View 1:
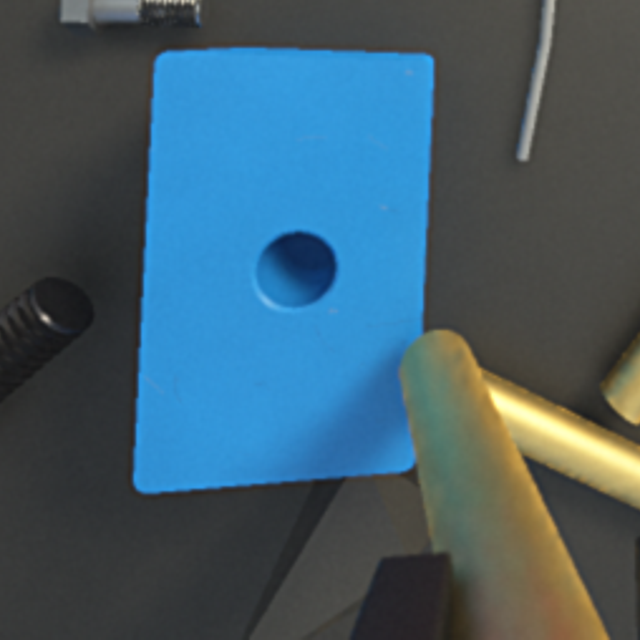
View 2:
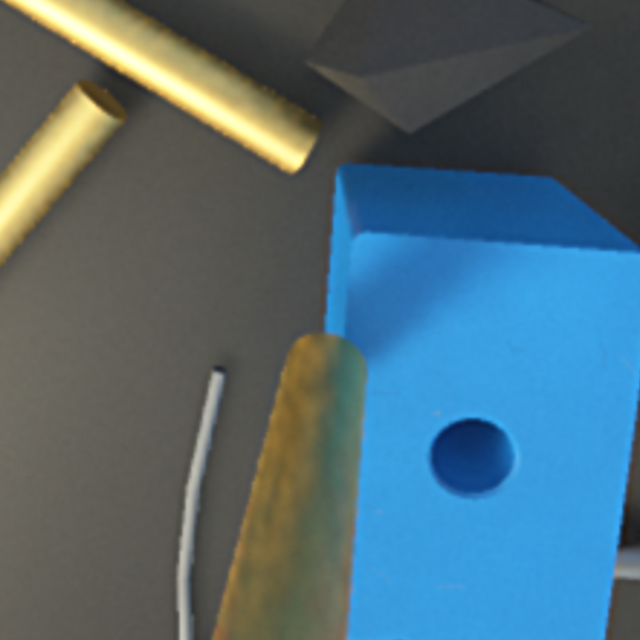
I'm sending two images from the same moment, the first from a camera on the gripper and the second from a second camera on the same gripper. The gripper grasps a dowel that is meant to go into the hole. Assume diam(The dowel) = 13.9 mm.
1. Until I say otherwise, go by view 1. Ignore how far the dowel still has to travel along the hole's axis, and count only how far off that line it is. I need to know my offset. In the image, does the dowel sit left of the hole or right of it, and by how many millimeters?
Right of it, 30 mm
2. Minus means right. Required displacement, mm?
30 mm
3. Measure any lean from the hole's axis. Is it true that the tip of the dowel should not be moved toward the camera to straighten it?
No
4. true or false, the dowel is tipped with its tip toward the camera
false
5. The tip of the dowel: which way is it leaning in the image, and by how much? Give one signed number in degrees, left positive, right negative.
7°
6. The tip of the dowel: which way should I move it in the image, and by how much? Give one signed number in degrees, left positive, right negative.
-7°
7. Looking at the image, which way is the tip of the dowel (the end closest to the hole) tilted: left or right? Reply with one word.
left
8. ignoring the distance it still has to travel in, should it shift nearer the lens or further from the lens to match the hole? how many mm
nearer the lens, 12 mm
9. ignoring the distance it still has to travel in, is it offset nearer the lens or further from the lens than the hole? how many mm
further from the lens, 12 mm
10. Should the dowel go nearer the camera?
Yes
